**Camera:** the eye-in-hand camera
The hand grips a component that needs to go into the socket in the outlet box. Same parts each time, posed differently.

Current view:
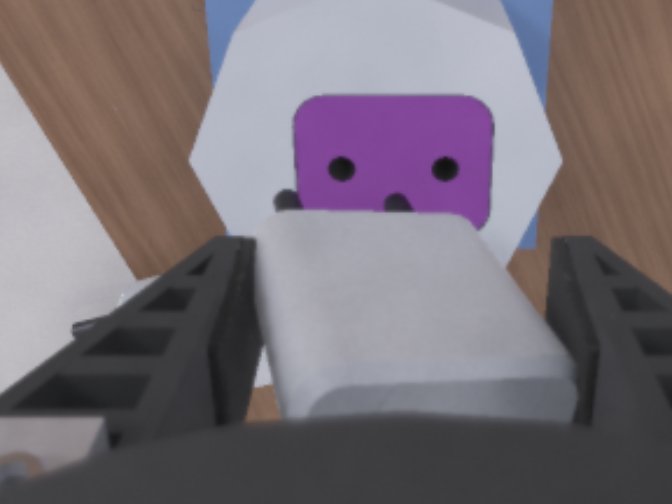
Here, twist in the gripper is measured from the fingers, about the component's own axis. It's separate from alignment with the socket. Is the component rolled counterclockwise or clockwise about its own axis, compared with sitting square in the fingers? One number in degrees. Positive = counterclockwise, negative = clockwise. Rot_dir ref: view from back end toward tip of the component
-10

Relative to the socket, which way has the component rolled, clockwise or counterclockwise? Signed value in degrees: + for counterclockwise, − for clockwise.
-10

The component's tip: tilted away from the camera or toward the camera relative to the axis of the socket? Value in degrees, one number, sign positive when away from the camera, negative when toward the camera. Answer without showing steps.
2

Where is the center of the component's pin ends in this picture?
(341, 201)

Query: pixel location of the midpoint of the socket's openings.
(393, 169)

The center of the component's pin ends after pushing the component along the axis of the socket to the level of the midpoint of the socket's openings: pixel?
(346, 169)

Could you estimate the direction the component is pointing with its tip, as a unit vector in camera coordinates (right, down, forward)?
[-0.28, -0.36, 0.89]

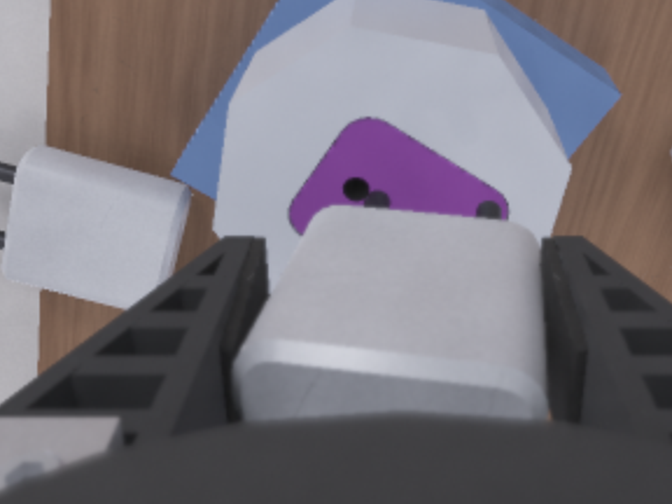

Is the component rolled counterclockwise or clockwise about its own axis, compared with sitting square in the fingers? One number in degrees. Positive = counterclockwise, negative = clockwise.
-2

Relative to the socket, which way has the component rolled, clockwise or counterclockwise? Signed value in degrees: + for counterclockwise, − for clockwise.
32

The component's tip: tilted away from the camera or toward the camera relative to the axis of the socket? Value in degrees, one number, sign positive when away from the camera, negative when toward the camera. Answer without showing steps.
4

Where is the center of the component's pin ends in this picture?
(433, 205)

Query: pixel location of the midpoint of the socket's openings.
(398, 214)

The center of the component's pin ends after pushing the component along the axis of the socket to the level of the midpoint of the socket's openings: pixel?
(431, 174)

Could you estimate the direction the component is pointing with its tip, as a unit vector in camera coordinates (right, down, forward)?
[0.13, -0.33, 0.93]

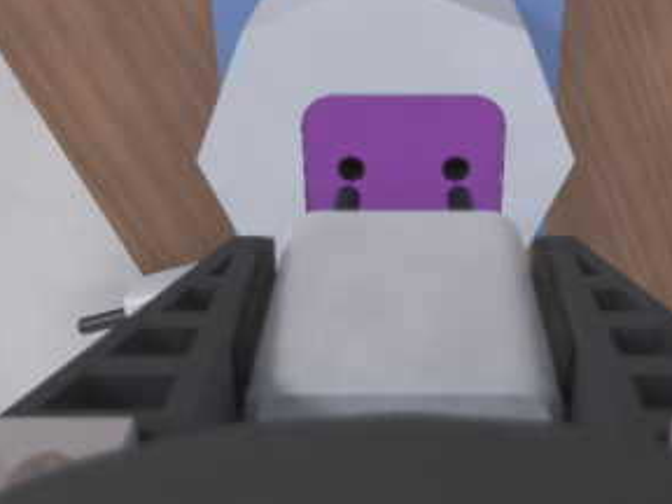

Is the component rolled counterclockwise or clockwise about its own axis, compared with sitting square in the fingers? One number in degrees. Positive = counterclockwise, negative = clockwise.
0

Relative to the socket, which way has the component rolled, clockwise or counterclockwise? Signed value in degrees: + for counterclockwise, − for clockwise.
0

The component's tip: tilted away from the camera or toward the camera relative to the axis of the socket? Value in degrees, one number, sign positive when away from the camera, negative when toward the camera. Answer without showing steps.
0

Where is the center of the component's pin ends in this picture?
(403, 195)

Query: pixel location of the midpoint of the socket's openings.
(403, 169)

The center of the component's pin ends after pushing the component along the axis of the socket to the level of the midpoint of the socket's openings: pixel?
(403, 169)

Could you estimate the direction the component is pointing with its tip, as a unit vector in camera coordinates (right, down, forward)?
[0.00, -0.40, 0.92]

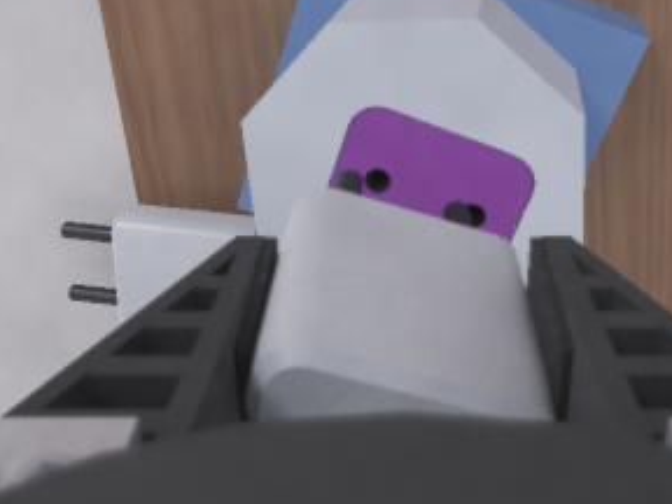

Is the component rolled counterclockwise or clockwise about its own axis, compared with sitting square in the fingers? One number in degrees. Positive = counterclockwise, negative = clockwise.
-18

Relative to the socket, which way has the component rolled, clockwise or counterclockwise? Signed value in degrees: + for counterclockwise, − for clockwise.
0

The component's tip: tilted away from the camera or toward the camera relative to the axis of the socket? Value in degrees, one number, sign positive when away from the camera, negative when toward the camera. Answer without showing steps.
-1

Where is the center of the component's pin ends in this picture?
(403, 195)

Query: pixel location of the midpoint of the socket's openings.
(425, 198)

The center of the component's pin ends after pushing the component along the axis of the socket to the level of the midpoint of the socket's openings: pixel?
(413, 163)

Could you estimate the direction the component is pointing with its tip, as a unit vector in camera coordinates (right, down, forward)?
[0.00, -0.40, 0.92]

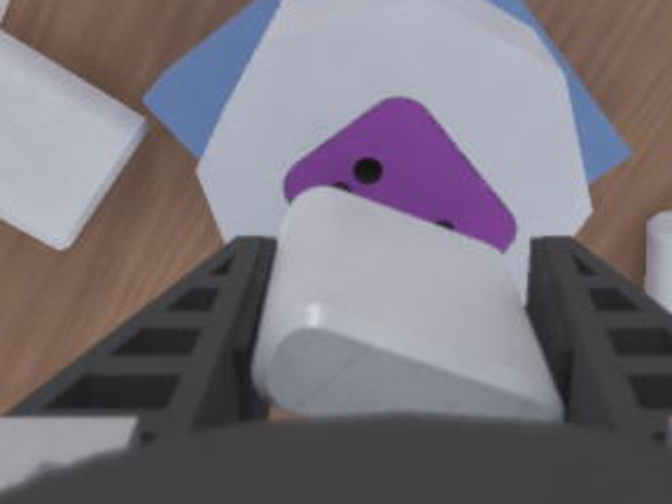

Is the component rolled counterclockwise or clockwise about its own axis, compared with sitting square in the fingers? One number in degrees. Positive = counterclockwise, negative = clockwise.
-23

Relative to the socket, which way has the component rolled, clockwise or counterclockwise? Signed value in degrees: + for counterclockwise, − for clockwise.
30

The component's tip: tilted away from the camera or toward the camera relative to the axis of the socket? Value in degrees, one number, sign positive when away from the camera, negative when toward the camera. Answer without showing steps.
5

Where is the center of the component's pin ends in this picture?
(391, 212)

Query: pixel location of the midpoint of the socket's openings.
(402, 210)

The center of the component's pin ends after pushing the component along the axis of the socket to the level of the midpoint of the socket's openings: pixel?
(391, 210)

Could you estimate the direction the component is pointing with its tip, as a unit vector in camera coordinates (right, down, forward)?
[-0.06, -0.28, 0.96]
